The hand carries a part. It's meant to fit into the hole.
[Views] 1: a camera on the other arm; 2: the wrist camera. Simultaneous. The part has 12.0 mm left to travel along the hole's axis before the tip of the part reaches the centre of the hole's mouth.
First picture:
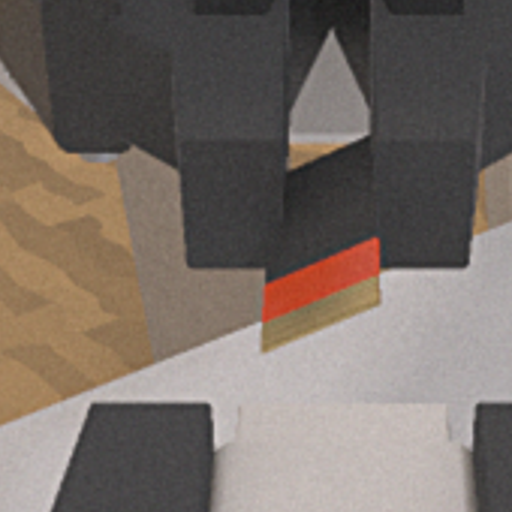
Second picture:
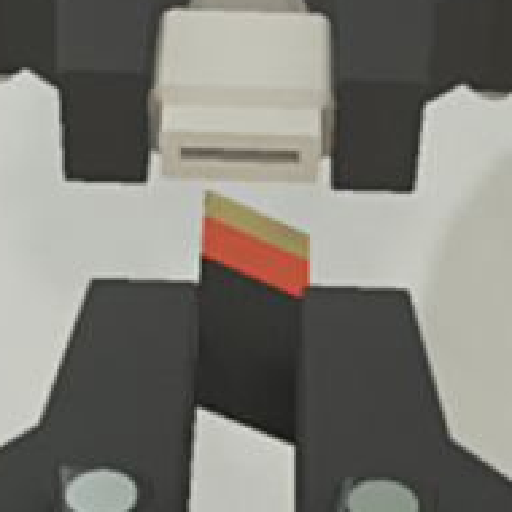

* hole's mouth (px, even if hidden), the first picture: (343, 433)
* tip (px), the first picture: (319, 328)
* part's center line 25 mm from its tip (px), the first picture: (322, 178)
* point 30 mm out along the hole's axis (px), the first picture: (343, 228)
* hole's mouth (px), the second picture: (239, 157)
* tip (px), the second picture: (257, 213)
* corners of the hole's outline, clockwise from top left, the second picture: (180, 149), (299, 153), (298, 165), (180, 161)
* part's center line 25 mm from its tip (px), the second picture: (252, 392)
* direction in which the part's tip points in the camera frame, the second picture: [0.02, -0.65, 0.76]
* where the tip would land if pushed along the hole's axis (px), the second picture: (259, 145)
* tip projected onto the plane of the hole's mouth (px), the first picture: (318, 417)
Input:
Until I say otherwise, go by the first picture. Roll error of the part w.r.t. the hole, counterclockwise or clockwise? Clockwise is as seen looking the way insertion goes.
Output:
clockwise
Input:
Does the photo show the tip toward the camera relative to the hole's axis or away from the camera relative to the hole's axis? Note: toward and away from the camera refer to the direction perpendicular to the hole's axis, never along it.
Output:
toward
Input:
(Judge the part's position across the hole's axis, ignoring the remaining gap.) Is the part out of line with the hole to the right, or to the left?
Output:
left
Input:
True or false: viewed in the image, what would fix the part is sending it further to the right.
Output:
True
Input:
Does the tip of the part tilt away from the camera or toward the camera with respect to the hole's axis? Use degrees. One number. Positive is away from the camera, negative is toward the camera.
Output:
-1
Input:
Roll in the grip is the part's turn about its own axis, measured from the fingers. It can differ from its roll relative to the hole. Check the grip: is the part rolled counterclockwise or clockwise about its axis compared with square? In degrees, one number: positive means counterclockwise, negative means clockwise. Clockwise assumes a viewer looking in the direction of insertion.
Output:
-26
